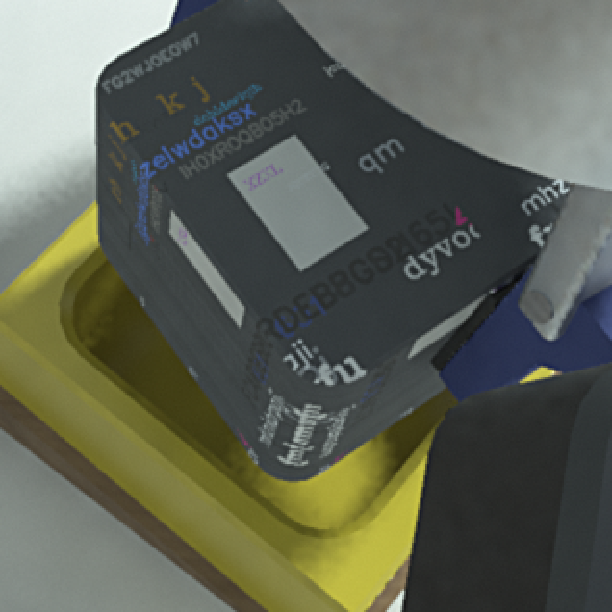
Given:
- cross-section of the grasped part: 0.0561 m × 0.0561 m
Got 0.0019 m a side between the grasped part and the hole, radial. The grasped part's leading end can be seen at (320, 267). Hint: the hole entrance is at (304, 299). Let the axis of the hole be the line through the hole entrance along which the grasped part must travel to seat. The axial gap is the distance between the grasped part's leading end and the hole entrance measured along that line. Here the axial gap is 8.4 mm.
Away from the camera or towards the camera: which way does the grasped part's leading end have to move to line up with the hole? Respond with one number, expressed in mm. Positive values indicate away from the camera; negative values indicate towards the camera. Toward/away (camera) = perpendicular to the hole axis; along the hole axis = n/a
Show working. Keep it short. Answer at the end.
Leading end at (320, 267), hole at (304, 299)
Gap along the axis ≈ 8.4 mm
Pushed straight in, it lands at (314, 287)
Its miss has a component of 14.0 px away from the camera
Scale that way ≈ 5.46 px/mm
Offset = 14.0 / 5.46 = 2.6 mm
Answer: -2.6

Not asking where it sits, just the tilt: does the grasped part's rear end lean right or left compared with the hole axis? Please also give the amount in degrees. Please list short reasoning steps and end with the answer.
Leading end at (320, 267)
30 mm back along its center line: (345, 185)
If it were straight, that would be at (345, 185)
The difference has a component of 0.0 px left
At about 6.86 px/mm, that's 0.0 / 6.86 = 0.0 mm
Its rear end leans asin(0.0 / 30) = 0° that way
Answer: 0 degrees

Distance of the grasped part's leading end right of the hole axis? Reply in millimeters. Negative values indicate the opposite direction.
0.9

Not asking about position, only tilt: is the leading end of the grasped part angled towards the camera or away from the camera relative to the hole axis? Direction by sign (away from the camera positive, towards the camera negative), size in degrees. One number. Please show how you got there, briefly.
If it were straight, the grasped part would be seen about 25° from end-on
It's seen about 25° from end-on
Its rear end leans 25 - 25 = 0°
Answer: 0

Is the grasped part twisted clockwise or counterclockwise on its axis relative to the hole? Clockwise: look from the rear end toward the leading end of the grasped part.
Clockwise

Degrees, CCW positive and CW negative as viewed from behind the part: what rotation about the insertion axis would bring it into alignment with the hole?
15°

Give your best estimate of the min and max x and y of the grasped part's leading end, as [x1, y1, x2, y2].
[85, 67, 552, 495]

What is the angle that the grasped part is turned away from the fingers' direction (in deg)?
19 degrees

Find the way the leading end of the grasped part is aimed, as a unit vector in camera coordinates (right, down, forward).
[-0.11, 0.42, 0.90]
